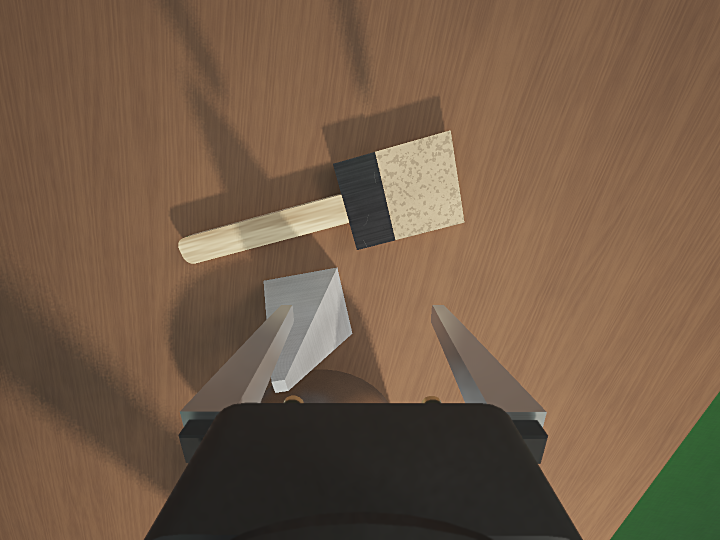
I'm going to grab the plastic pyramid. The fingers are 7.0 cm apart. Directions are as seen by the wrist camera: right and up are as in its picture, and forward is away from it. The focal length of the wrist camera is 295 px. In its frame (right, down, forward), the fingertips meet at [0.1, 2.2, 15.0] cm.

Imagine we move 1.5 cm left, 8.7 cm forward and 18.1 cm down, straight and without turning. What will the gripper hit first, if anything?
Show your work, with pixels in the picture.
Path of the gripper's tip: [362, 312] to [342, 522]
Height above the table: 6.6 cm to 4.3 cm
After 1.6 cm, a finger hits the plastic pyramid at [294, 347].
Answer: The plastic pyramid

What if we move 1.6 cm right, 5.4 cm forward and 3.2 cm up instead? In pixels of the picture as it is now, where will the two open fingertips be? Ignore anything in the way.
[333, 255] and [435, 255]

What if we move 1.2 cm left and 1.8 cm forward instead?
[278, 308] and [401, 308]

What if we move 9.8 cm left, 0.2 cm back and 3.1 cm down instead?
[97, 375] and [236, 375]

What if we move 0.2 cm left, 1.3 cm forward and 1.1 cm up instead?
[294, 289] and [422, 289]

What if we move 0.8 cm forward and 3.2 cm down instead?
[296, 370] and [427, 370]

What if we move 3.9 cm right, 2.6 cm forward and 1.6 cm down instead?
[369, 334] and [487, 333]

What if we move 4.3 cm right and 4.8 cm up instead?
[377, 219] and [515, 218]

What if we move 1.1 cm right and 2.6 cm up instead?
[315, 262] and [453, 262]
